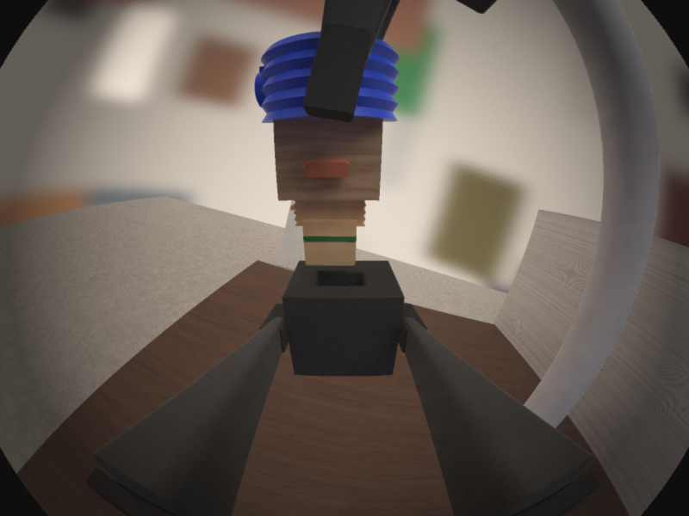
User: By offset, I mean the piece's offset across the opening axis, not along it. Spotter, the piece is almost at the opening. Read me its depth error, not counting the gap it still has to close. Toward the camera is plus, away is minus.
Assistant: -3.7 mm
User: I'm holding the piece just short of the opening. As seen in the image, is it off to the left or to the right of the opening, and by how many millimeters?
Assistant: To the left, 4.1 mm
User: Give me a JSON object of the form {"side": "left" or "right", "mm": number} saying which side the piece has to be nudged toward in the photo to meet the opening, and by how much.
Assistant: {"side": "right", "mm": 4.1}
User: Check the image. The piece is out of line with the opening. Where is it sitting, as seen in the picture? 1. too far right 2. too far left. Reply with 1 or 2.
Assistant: 2
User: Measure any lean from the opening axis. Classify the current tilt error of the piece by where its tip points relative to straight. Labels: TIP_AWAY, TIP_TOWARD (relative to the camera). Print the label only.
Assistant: TIP_AWAY
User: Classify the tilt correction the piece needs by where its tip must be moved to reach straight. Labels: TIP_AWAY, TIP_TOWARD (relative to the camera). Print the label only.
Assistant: TIP_TOWARD
